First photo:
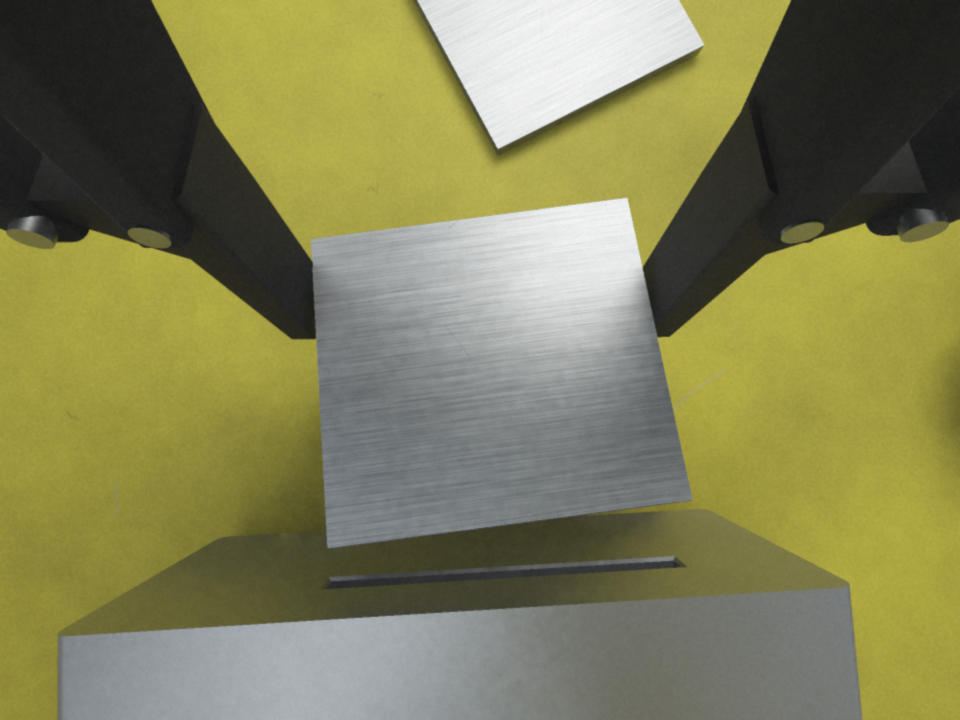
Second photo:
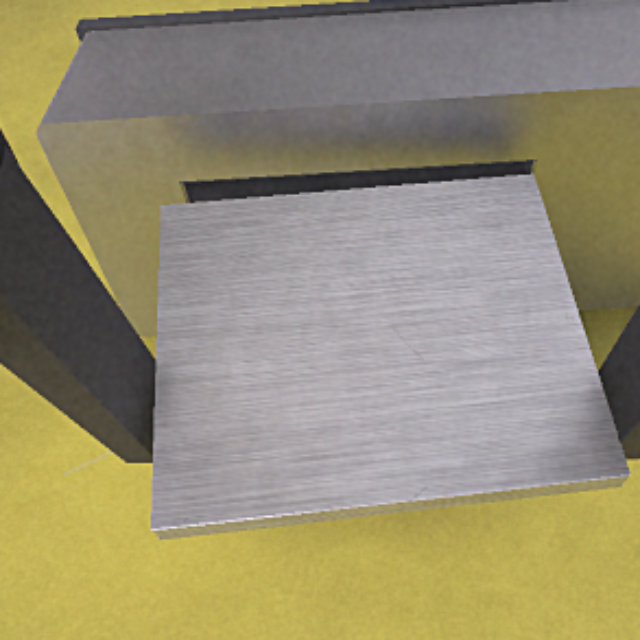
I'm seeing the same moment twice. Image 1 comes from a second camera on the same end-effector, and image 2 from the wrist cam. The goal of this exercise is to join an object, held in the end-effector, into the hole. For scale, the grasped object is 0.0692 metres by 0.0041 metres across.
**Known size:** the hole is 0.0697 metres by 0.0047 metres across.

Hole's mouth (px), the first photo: (504, 572)
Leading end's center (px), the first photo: (510, 523)
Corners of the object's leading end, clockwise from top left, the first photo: (327, 549), (334, 545), (684, 499), (692, 500)
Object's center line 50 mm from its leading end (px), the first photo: (477, 280)
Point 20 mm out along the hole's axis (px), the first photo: (498, 470)
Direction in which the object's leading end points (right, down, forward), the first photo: [0.13, 0.97, -0.21]
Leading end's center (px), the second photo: (350, 198)
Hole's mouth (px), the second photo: (358, 184)
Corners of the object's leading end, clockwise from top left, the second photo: (160, 204), (533, 173), (528, 191), (167, 223)
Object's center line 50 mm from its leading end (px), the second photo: (384, 426)
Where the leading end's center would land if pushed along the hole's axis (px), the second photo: (350, 167)
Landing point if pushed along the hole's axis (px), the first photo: (513, 579)
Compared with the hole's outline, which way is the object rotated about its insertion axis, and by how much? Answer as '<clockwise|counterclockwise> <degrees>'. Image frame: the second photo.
clockwise 2
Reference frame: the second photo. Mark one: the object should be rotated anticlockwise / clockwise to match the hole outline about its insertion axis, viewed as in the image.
anticlockwise
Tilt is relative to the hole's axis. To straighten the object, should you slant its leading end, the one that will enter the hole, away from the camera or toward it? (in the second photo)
away
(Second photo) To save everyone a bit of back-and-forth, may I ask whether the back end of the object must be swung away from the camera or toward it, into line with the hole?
Toward
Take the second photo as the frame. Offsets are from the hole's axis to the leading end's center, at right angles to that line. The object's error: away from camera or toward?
Toward the camera.
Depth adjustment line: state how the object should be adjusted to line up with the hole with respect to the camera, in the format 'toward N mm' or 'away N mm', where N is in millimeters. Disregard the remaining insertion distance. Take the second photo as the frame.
away 3.5 mm
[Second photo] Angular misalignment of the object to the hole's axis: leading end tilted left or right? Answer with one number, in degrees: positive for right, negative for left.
-5
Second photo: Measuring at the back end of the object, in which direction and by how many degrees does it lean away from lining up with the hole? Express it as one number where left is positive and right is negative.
-5°
